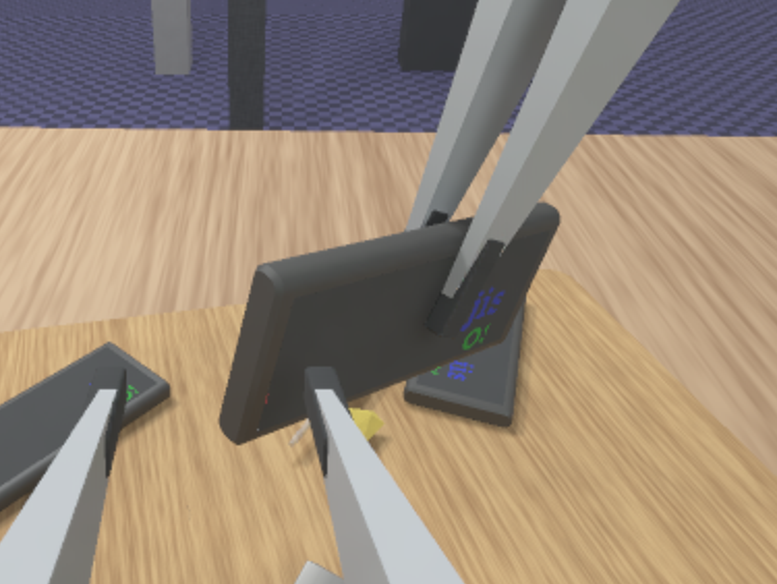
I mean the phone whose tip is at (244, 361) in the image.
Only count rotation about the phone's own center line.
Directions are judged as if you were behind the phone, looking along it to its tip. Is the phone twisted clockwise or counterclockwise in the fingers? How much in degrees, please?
Counterclockwise, 5°
